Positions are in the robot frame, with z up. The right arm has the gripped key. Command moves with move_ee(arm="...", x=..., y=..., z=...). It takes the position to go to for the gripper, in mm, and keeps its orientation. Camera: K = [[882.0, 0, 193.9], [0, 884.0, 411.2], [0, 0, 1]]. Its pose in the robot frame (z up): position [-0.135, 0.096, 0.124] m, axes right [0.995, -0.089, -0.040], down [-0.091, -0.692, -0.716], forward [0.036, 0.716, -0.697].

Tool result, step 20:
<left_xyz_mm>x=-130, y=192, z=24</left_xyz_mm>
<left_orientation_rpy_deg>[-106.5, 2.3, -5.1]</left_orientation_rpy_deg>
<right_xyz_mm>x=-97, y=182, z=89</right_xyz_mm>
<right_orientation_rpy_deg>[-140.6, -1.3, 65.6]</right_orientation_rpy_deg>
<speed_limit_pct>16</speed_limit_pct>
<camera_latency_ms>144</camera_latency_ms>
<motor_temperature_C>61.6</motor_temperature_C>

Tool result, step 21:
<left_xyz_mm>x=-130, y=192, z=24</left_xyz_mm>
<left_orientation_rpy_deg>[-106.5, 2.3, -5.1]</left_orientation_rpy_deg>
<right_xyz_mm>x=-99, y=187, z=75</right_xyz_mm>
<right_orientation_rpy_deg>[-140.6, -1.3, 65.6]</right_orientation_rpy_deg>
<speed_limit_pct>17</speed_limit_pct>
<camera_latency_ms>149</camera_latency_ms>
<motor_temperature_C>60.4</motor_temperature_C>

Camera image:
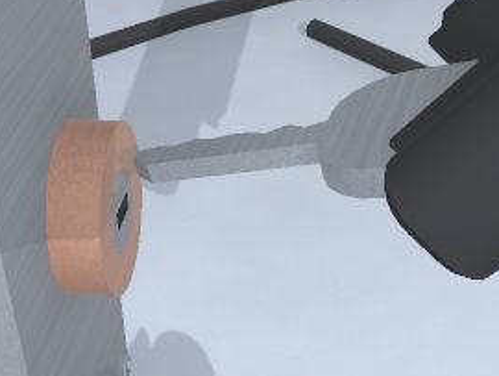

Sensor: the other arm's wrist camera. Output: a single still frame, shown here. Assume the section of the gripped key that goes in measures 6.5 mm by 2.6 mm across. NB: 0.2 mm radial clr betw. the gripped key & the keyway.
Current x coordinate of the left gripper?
-130 mm
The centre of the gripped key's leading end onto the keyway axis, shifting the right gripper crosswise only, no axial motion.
move_ee(arm="right", x=-97, y=194, z=63)
